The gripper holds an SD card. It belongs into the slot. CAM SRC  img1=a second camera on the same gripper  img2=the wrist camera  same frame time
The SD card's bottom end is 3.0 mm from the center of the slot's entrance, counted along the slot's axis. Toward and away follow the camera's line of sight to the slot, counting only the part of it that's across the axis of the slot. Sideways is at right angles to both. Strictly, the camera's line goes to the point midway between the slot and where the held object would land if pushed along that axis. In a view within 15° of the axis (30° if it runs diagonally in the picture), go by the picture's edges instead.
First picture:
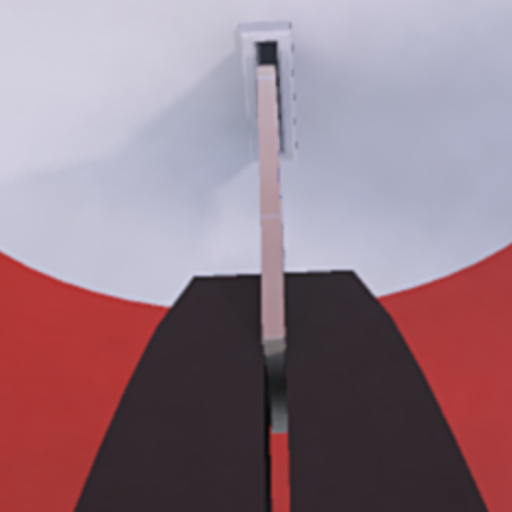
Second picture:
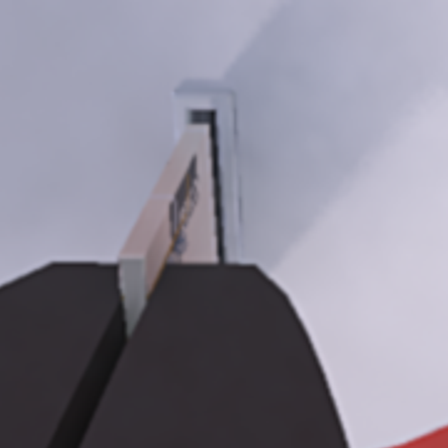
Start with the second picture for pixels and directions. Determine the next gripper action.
It's lined up and straight, so push it straight in.
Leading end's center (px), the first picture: (269, 122)
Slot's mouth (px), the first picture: (270, 102)
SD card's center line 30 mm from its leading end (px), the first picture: (277, 369)
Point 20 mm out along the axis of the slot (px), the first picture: (274, 251)
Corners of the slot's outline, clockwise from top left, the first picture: (255, 43), (277, 42), (283, 155), (263, 156)
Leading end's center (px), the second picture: (205, 235)
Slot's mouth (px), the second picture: (209, 223)
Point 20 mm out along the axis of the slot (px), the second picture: (175, 308)
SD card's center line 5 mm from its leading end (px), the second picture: (197, 255)
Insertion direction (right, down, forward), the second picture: [0.01, -0.41, 0.91]
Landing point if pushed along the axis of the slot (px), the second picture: (210, 223)
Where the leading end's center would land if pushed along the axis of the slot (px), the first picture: (269, 102)
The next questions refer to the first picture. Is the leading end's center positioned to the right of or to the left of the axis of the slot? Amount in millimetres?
0 mm
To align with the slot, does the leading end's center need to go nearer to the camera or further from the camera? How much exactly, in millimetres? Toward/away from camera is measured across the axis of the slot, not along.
0 mm
